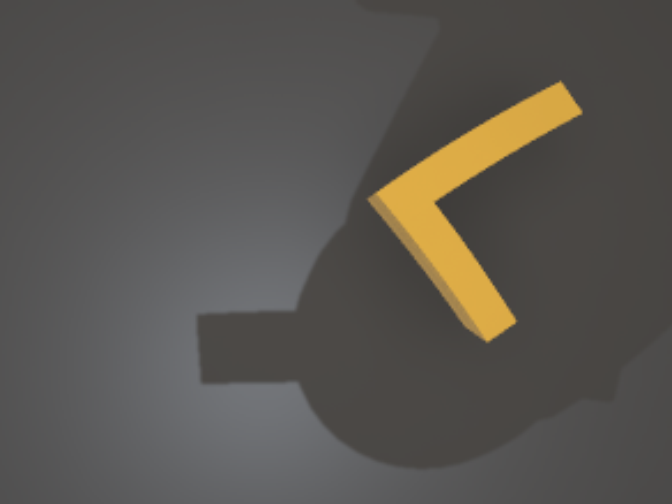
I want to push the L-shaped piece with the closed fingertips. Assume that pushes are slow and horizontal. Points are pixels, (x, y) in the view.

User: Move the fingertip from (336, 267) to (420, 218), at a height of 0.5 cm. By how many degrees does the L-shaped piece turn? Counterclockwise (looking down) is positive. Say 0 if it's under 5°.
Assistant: 0
